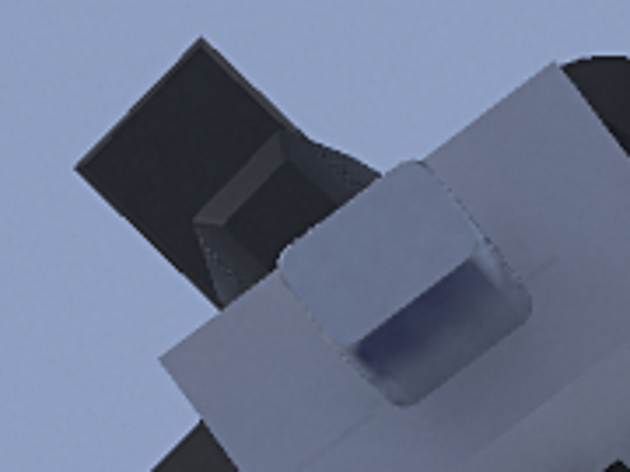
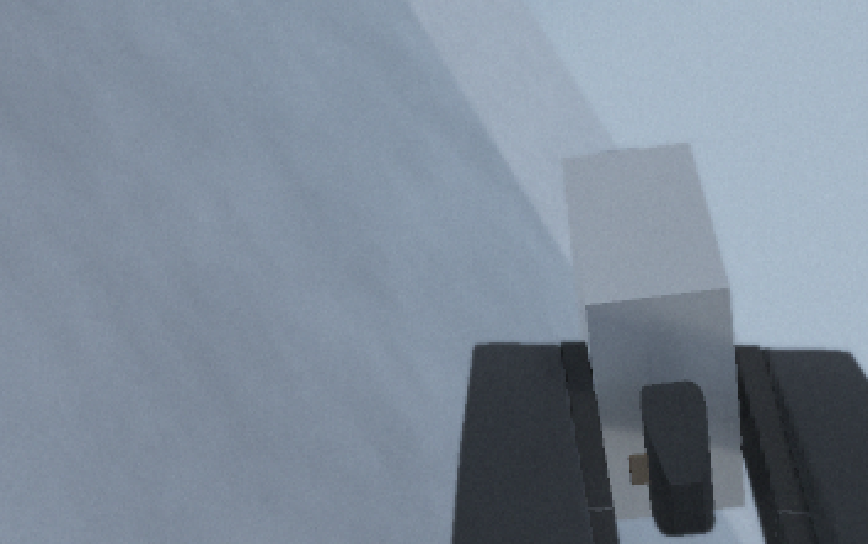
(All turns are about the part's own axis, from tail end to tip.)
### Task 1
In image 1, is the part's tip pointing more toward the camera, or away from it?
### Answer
Toward
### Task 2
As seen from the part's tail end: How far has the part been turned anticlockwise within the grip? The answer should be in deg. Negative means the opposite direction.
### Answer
+9
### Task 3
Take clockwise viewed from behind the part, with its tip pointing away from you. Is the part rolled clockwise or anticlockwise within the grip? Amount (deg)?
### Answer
Anticlockwise, 9 deg
